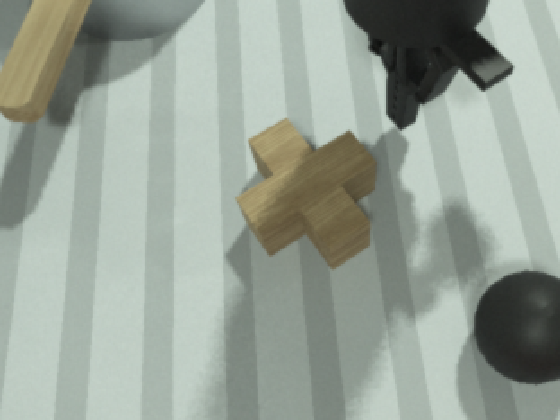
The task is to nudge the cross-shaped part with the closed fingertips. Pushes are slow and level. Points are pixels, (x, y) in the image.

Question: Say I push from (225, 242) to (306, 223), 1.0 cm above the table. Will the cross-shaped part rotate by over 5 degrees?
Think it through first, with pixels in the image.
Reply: In the image, it goes mostly right.
The center of mass is at (309, 193). Projected to the push's height, it's at (310, 198).
The push's line passes below the center of mass.
Pushing right, below the center of mass, turns it counterclockwise.
Answer: Yes
